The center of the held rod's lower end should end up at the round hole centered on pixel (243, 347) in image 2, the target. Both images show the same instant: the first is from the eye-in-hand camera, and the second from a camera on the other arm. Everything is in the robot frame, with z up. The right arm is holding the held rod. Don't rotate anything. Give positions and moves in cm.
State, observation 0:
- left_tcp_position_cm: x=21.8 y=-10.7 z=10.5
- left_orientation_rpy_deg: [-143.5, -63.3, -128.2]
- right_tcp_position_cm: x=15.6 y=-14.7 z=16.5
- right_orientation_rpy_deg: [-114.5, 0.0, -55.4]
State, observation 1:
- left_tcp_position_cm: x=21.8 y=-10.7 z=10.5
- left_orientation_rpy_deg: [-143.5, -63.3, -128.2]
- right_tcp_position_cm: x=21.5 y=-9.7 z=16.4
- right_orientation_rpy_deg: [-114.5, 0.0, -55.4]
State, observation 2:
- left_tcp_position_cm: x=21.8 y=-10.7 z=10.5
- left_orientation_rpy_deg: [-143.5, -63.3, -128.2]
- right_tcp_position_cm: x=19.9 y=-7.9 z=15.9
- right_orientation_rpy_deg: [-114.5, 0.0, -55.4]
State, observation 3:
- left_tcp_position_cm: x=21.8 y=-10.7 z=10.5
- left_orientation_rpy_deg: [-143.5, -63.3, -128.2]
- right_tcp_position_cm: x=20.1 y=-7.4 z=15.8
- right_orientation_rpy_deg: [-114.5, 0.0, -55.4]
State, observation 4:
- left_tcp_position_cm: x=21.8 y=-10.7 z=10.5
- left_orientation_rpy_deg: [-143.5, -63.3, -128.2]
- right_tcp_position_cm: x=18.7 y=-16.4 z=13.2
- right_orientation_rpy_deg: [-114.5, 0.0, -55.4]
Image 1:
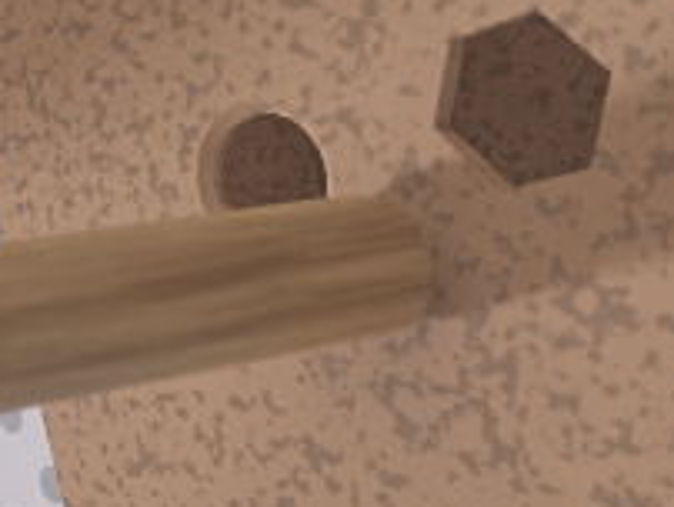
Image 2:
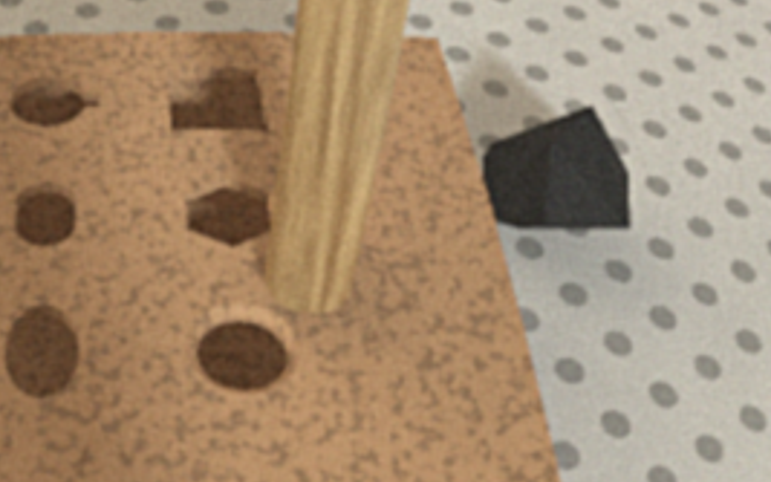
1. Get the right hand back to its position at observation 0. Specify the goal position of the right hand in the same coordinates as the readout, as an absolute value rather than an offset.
x=15.6 y=-14.7 z=16.5

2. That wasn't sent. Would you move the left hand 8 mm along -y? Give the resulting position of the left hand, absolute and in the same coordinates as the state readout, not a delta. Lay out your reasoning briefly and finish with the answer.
Now at x=21.8 y=-10.7 z=10.5
Move by x=0.0 y=-0.8 z=0.0
x: 21.8 + 0.0 = 21.8
y: -10.7 - 0.8 = -11.5
z: 10.5 + 0.0 = 10.5
=> x=21.8 y=-11.5 z=10.5

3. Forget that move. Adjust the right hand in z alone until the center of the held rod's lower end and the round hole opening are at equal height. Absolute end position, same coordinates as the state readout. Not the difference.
x=18.7 y=-16.4 z=13.1
